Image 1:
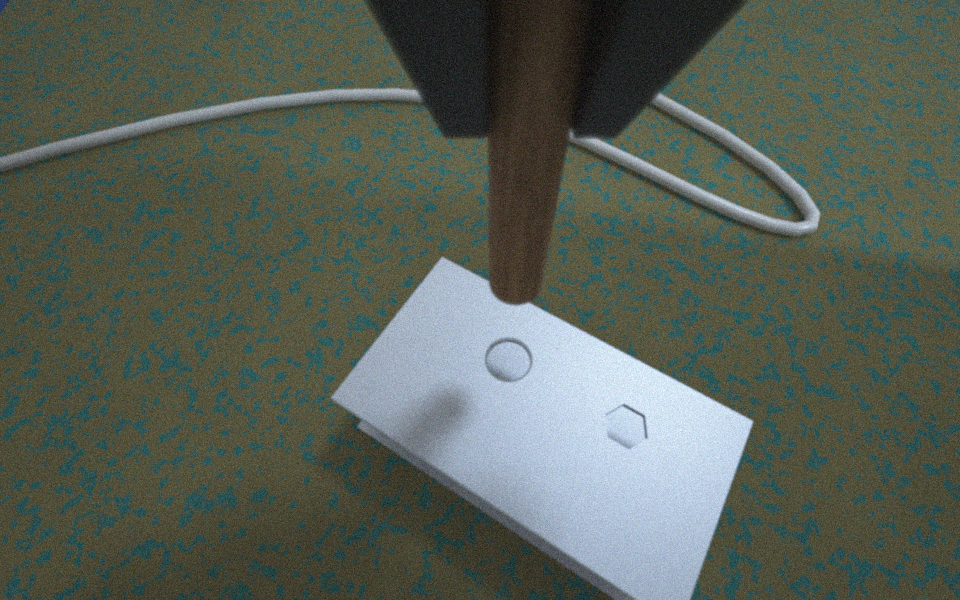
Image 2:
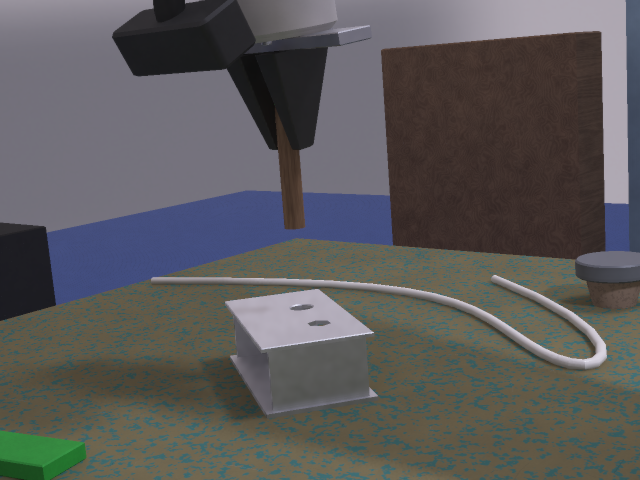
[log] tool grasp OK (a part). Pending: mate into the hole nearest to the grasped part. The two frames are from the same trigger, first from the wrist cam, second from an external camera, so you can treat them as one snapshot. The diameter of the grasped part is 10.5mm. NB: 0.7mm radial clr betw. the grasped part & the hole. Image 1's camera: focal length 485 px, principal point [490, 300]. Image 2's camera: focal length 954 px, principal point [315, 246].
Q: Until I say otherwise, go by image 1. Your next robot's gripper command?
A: It's lined up and straight, so guide it straight in.
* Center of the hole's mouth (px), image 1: [508, 359]
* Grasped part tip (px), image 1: [515, 281]
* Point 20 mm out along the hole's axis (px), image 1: [511, 327]
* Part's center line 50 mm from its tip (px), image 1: [536, 44]
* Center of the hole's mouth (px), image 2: [301, 307]
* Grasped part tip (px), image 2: [294, 227]
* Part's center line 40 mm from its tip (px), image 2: [288, 148]
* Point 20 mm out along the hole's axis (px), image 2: [298, 268]
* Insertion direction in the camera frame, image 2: [0.08, 0.98, 0.19]
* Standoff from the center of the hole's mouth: 41.3 mm
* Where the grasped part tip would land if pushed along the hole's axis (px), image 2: [301, 307]
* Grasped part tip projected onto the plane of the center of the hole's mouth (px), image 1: [508, 359]
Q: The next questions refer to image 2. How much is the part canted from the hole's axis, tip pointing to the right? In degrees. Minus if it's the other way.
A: 0
